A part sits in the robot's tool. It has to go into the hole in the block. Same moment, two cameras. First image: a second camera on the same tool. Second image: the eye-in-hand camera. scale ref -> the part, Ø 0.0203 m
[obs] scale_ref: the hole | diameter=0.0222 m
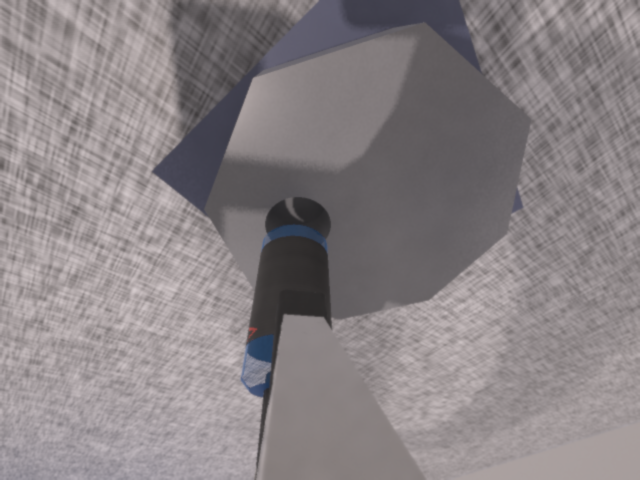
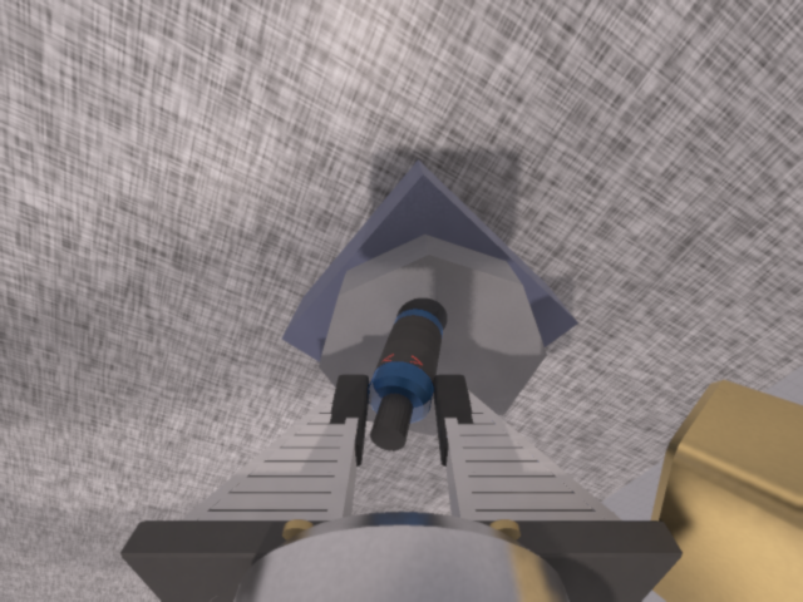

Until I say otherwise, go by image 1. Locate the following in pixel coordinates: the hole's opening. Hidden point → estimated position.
(298, 226)
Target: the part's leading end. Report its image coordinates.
(295, 242)
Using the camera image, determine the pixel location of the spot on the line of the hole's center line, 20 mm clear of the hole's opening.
(298, 266)
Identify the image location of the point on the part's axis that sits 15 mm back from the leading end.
(293, 282)
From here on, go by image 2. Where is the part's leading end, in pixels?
(418, 327)
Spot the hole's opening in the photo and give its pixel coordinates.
(421, 319)
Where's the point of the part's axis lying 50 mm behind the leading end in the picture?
(390, 426)
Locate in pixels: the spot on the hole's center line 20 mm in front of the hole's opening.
(424, 349)
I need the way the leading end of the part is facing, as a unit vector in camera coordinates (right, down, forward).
[0.20, -0.49, 0.85]
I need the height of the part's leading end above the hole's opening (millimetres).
7.0 mm
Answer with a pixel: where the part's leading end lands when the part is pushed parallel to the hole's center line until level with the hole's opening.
(417, 318)
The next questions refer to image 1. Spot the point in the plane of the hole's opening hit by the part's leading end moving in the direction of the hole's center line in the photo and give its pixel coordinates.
(295, 230)
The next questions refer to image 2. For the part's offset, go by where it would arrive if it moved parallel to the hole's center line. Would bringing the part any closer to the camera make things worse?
Yes
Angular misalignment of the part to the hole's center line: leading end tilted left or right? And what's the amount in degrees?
Right, 11°
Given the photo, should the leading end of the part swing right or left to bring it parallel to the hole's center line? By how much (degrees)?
Left, 11°
